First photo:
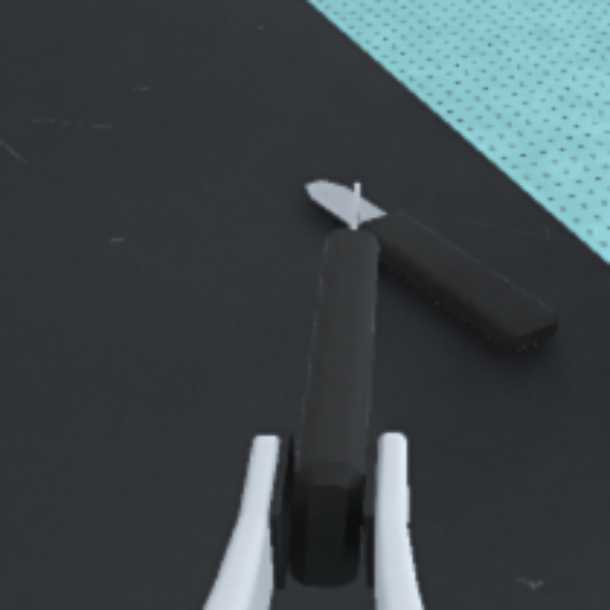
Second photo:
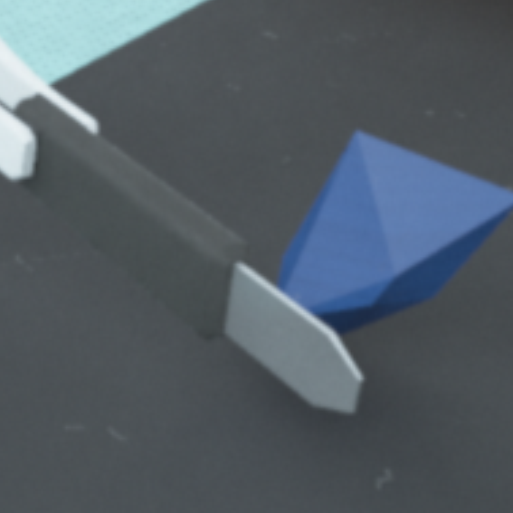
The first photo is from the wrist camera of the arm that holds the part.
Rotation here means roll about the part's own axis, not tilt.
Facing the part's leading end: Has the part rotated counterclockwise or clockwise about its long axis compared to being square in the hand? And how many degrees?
6° counterclockwise
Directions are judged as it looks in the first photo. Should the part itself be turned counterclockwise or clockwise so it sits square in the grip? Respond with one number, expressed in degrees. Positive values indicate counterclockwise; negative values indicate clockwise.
6
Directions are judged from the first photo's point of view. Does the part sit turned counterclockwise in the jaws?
no
